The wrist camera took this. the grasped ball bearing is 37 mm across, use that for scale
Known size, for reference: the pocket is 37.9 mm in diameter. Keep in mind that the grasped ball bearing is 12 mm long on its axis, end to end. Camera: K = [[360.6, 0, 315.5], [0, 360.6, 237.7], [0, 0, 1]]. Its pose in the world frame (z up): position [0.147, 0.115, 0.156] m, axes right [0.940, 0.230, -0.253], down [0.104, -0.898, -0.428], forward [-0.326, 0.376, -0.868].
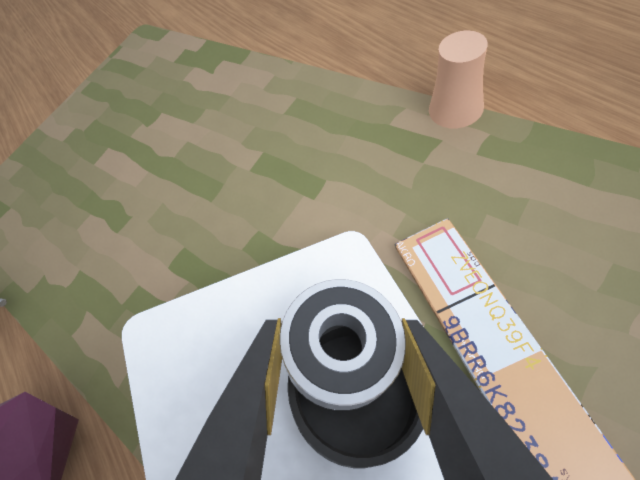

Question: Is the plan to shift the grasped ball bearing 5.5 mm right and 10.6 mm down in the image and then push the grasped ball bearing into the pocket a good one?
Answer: No. Swing the grasped ball bearing's back end 2 degrees up in the image, pivoting on its leading end. Then make that move, and slide it straight in.

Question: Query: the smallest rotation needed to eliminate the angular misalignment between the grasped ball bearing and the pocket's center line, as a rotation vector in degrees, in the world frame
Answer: [-2, -1, 1]

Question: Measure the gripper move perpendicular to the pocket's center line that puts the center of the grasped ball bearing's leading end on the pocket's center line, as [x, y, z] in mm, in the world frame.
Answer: [8.0, -8.9, -0.1]

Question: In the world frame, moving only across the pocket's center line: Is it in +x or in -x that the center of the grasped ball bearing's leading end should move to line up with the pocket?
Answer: +x

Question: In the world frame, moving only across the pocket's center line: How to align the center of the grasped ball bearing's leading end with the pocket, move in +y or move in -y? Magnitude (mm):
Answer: -y, 8.9 mm

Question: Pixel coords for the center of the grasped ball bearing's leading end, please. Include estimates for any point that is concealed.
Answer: (340, 346)

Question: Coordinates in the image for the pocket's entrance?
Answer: (358, 383)

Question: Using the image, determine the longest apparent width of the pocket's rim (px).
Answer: 131 px

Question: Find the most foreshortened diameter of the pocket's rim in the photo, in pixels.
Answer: 120 px

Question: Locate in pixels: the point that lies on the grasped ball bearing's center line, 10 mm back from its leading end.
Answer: (342, 338)

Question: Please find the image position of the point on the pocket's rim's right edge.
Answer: (419, 383)

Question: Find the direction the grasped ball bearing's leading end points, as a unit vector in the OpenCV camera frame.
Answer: [0.00, 0.52, 0.86]

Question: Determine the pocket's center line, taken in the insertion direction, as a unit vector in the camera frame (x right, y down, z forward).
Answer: [0.00, 0.55, 0.84]

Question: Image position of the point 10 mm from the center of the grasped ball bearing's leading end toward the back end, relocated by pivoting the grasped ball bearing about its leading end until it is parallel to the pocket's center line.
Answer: (342, 336)

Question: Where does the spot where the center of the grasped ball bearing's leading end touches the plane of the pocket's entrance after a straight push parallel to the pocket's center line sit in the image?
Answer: (339, 349)

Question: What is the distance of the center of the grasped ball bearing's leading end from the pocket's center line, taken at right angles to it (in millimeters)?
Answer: 11.9 mm
